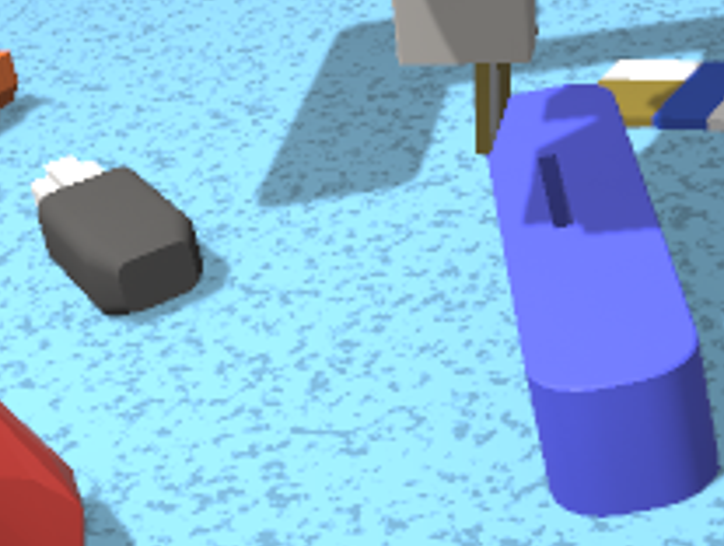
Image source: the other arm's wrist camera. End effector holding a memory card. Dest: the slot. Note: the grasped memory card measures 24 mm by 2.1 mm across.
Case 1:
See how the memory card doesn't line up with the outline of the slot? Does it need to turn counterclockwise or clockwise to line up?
counterclockwise
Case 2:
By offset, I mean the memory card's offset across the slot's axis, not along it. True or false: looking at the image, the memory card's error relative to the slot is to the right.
False
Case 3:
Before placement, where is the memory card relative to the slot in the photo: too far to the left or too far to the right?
It's too far to the left.
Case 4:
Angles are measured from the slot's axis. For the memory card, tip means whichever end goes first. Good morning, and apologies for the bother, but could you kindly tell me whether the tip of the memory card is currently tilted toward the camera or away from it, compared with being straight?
Toward
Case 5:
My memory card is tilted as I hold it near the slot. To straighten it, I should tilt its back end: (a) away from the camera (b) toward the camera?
b
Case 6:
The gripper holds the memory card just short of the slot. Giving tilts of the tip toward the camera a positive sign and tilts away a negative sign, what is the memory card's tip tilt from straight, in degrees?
+3°
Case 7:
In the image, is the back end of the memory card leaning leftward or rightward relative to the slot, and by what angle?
Rightward, 10°
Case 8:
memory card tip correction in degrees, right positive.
10
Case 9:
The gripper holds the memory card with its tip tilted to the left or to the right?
The tip is tilted to the left.
